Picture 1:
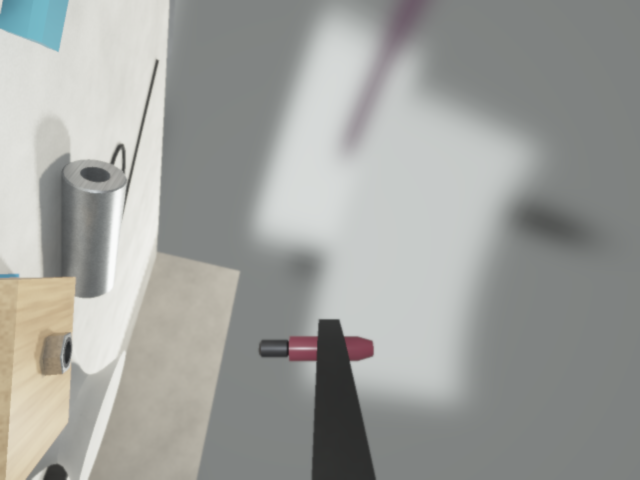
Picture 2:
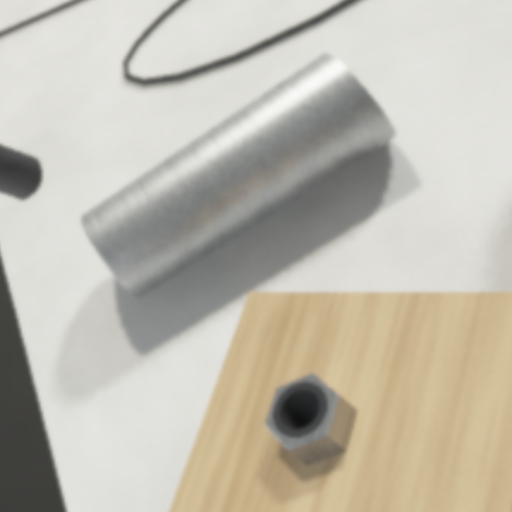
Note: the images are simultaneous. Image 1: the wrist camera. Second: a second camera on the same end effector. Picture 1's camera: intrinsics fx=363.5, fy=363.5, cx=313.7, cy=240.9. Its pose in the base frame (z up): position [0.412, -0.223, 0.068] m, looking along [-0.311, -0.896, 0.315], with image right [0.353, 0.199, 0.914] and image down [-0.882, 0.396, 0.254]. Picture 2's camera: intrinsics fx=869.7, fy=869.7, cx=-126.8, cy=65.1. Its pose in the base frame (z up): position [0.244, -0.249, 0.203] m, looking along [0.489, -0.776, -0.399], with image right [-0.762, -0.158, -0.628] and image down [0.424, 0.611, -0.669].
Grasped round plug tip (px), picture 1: (259, 348)
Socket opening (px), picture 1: (67, 352)
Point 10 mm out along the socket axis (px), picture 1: (96, 350)
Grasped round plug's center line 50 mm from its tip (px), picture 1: (366, 348)
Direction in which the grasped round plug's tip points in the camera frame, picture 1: [-1.00, 0.00, 0.00]
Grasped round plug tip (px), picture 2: (33, 180)
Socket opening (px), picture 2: (299, 409)
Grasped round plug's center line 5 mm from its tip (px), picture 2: (10, 172)
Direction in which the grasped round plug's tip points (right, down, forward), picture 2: [0.87, 0.34, 0.35]
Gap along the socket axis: 76.9 mm
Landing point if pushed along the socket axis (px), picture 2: (313, 420)
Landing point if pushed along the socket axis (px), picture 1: (65, 363)
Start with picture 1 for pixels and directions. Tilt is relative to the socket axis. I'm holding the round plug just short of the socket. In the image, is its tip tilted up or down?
Up
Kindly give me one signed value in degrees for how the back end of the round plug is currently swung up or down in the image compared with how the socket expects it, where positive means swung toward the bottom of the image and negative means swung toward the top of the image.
+4°
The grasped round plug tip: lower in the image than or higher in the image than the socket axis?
Lower
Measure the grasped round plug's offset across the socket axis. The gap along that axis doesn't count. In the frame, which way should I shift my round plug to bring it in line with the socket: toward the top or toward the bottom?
top
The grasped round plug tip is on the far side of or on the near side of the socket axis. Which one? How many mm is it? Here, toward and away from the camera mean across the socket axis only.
Near side, 1.0 mm
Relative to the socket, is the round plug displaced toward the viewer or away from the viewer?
Toward the viewer
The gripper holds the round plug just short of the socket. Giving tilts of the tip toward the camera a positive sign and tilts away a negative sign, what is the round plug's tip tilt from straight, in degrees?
-20°
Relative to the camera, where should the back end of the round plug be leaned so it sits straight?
Away from the camera
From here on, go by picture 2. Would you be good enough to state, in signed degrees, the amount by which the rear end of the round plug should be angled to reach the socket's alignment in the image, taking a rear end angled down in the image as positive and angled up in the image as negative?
-18°
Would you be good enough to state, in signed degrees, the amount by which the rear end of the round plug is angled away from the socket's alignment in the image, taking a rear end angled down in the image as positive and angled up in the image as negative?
+18°
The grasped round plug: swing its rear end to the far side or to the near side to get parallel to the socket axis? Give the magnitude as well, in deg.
Far side, 10 degrees
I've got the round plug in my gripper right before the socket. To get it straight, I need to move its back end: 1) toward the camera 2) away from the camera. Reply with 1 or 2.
2
